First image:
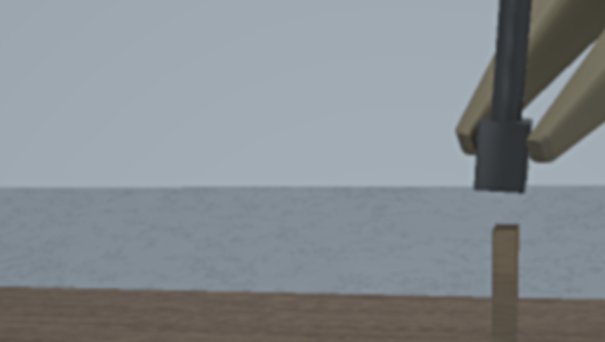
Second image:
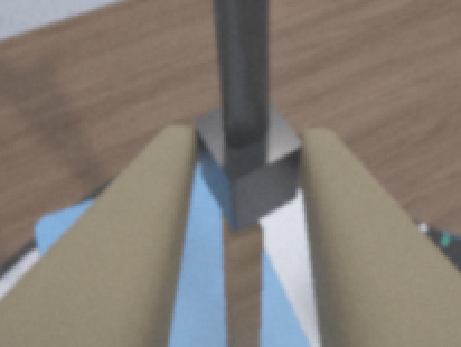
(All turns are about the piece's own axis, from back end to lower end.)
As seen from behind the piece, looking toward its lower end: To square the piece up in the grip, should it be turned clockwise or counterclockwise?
Clockwise
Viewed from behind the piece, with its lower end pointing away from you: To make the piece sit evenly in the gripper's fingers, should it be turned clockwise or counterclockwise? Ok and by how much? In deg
31.0° clockwise
